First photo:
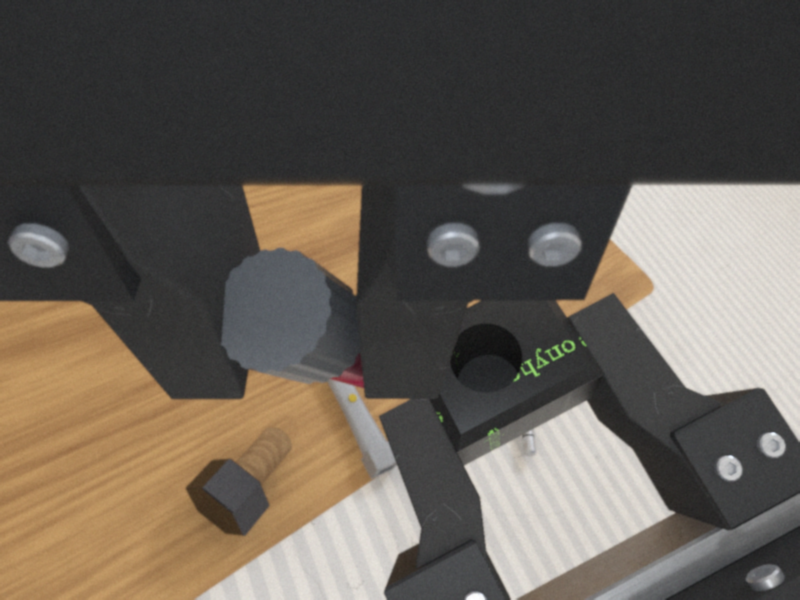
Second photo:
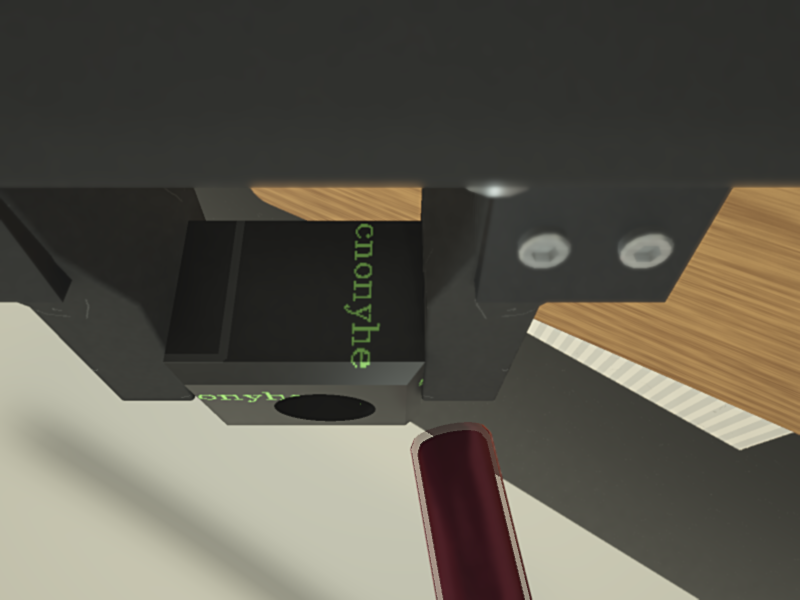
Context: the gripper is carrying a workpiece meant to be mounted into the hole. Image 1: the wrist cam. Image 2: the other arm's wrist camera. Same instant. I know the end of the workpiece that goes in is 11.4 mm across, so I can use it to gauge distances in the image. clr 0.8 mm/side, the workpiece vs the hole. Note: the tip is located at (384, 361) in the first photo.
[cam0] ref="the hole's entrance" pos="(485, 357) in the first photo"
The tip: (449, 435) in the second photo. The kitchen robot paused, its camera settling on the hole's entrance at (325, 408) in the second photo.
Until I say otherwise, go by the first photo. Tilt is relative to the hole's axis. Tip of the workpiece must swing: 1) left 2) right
1

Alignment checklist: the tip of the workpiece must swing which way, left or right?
left

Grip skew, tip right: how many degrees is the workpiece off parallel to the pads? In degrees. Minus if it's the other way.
15

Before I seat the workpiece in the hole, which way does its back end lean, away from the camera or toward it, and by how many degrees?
Toward the camera, by 6 degrees.

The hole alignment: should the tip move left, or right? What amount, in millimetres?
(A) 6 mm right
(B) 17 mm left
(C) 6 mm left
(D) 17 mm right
D

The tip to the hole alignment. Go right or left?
Right
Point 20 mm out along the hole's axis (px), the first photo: (481, 317)
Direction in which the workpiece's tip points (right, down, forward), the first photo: [0.26, 0.23, 0.94]
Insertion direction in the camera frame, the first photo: [0.16, 0.38, 0.91]
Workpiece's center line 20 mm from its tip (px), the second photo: (482, 595)
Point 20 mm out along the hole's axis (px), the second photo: (315, 582)
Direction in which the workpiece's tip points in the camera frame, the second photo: [-0.16, -0.85, 0.51]
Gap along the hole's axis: 2 mm
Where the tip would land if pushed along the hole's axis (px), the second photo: (449, 423)
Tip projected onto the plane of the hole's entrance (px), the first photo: (386, 364)
